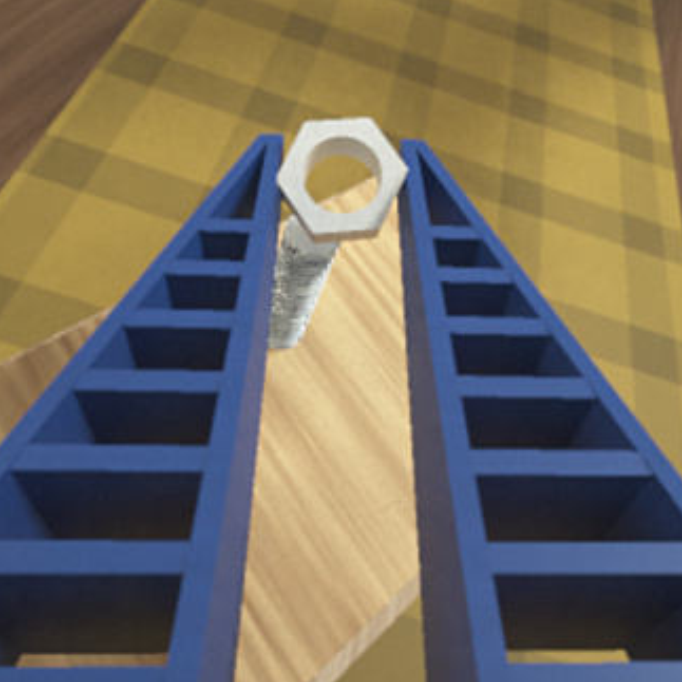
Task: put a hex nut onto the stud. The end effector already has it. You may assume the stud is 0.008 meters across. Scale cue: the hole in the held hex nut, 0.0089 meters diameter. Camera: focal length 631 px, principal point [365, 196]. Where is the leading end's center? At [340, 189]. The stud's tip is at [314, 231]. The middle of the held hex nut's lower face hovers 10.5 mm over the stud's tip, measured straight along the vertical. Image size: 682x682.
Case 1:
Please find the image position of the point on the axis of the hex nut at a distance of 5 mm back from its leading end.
[341, 178]
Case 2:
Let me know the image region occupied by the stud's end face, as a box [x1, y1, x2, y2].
[285, 207, 342, 255]
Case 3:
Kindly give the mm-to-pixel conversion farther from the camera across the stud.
6.1
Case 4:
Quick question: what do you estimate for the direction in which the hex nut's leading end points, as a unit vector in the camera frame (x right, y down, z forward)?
[-0.06, 0.24, 0.97]
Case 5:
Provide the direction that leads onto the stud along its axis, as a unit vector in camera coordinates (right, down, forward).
[-0.25, 0.58, 0.77]
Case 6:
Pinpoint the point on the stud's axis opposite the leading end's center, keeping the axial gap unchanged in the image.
[329, 184]
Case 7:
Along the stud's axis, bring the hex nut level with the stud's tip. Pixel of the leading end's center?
[324, 235]
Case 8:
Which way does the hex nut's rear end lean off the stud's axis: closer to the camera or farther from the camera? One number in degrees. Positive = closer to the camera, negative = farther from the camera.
+25
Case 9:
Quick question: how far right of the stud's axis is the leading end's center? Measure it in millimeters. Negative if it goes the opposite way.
+1.4
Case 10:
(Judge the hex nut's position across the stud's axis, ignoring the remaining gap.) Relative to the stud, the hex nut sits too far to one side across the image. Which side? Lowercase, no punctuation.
right
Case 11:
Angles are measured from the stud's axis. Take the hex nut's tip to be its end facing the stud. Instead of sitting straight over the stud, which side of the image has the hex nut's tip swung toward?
Right
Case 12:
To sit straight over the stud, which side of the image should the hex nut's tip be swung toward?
Left
